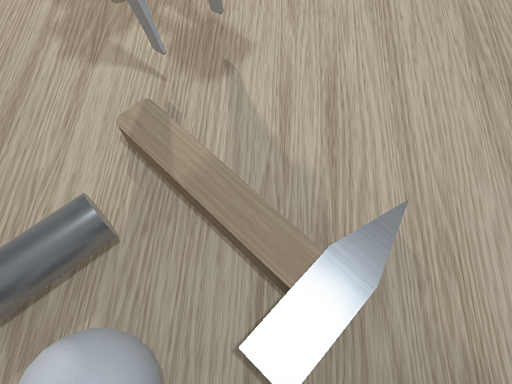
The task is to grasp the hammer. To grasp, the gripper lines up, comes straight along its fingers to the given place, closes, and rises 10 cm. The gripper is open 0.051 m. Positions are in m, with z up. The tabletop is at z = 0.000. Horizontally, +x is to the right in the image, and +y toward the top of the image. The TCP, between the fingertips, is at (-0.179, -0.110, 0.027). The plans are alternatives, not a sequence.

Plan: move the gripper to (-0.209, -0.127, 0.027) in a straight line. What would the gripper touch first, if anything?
Nothing

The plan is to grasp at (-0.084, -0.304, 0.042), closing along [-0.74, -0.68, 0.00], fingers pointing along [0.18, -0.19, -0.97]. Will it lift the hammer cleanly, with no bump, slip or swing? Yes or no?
No
